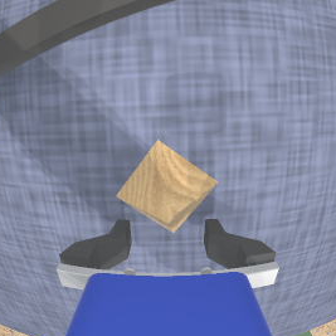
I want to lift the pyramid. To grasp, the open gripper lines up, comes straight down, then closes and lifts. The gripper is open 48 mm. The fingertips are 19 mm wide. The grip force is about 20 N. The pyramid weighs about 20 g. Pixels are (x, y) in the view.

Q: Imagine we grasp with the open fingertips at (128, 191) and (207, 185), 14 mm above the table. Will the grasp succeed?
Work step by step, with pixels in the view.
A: Way in: a finger hits the pyramid at (130, 203).
Answer: No
